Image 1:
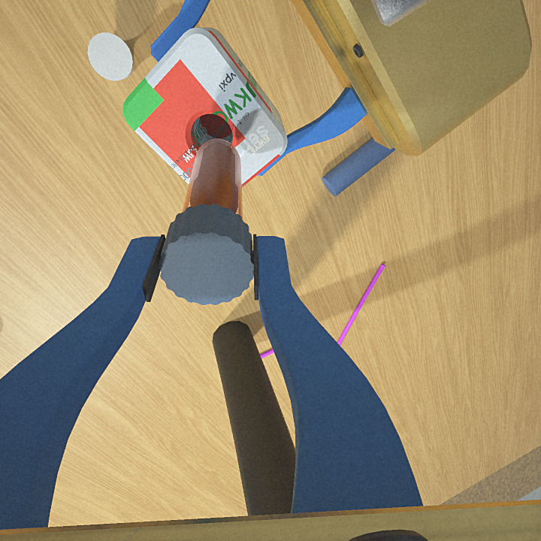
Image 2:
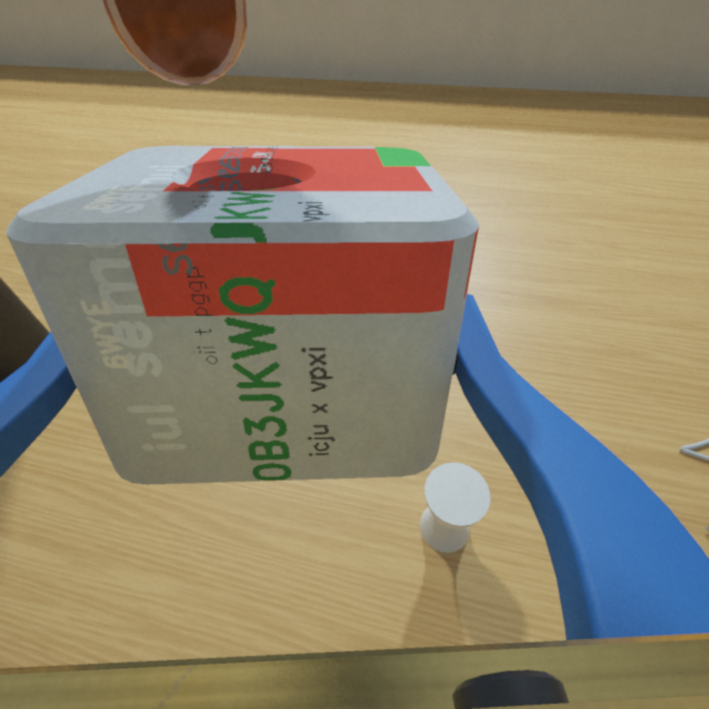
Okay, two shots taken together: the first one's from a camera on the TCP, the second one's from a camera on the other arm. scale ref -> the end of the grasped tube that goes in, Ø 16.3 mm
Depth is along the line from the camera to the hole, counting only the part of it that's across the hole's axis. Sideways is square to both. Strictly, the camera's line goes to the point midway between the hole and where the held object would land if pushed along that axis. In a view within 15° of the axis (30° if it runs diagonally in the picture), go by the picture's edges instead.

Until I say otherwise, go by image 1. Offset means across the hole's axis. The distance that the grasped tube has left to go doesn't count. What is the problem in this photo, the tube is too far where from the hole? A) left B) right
B

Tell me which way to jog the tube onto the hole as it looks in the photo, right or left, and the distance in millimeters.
Left, 5 millimeters

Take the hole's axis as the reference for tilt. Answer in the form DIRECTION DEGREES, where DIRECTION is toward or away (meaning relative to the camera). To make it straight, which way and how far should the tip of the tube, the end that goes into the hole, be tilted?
away 1.7

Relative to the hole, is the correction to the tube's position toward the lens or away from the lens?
Toward the lens

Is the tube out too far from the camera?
Yes

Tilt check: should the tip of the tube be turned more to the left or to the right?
right

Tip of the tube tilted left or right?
Left
